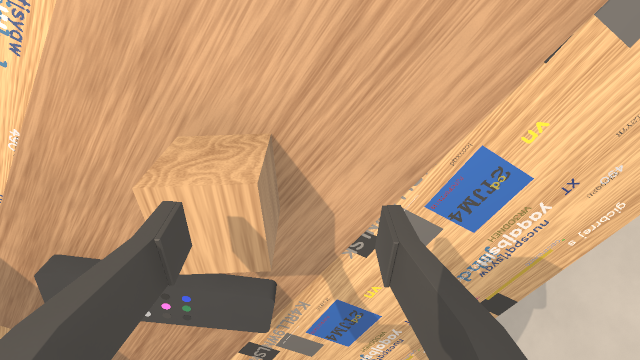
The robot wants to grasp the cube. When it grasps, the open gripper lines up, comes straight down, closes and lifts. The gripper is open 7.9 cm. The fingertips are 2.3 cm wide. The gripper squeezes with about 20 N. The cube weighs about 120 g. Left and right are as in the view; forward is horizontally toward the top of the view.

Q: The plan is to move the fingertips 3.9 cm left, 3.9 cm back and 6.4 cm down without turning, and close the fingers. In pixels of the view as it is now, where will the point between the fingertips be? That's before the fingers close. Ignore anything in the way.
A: (235, 208)

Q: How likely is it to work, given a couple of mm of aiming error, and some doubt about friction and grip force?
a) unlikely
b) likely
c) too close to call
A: b
